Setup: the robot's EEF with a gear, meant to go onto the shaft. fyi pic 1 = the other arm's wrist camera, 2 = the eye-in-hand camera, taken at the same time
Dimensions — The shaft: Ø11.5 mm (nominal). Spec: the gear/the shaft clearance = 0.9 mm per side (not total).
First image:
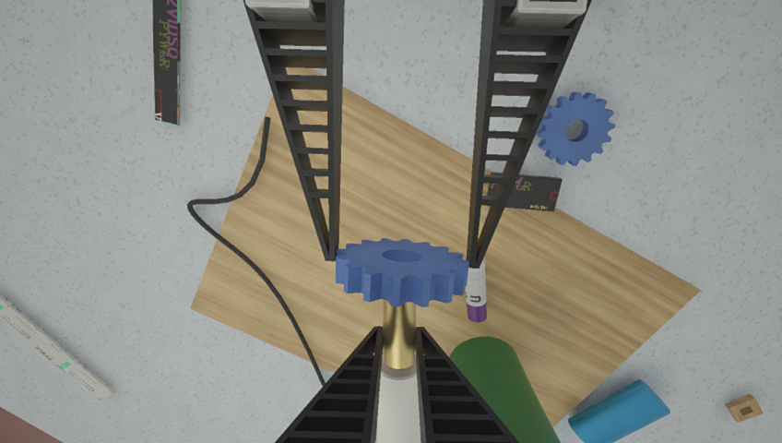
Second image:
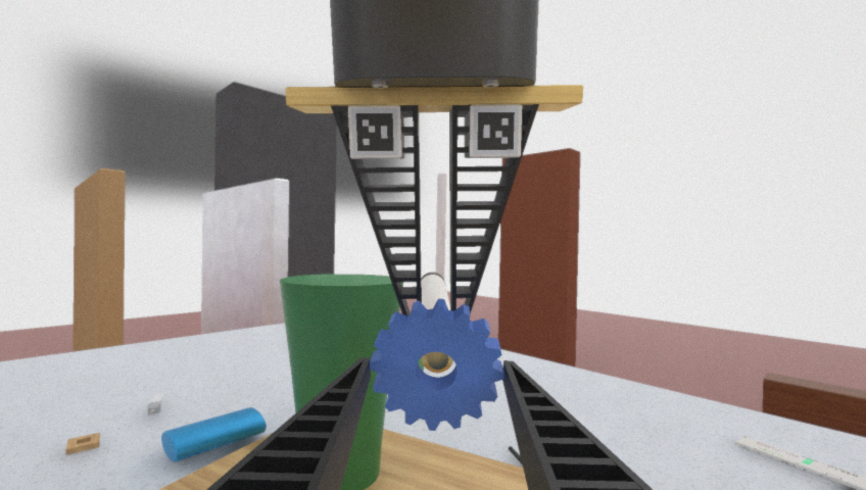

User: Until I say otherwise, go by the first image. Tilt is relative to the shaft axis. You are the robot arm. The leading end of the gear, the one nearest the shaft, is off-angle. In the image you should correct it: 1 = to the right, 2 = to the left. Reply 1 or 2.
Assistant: 1
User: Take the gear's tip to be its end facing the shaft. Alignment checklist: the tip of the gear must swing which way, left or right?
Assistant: right
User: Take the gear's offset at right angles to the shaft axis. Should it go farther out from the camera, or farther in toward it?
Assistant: Farther out from the camera, 1.8 mm.
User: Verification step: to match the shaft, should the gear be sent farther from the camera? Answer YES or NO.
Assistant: YES
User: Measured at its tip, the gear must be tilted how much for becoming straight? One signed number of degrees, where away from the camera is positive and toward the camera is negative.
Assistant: +5°
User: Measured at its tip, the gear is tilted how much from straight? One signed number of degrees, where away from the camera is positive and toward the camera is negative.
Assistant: -5°
